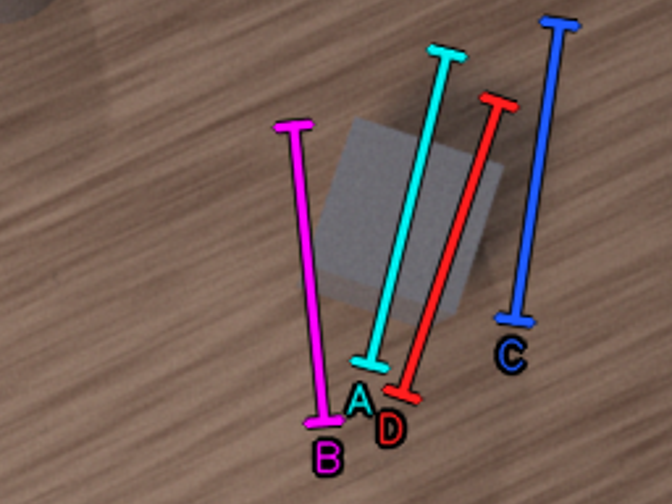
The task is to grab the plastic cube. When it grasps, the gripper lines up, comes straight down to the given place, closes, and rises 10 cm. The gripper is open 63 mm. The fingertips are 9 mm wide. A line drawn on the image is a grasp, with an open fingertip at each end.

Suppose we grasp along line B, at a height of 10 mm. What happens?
It slips out as the fingers close.
